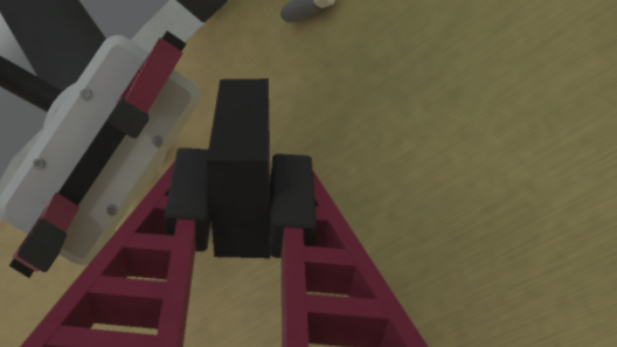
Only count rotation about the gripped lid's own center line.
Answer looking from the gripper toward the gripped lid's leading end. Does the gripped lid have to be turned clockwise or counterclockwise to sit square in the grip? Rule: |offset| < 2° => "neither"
clockwise

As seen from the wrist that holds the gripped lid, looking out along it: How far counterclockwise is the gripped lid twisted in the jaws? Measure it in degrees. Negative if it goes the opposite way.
4
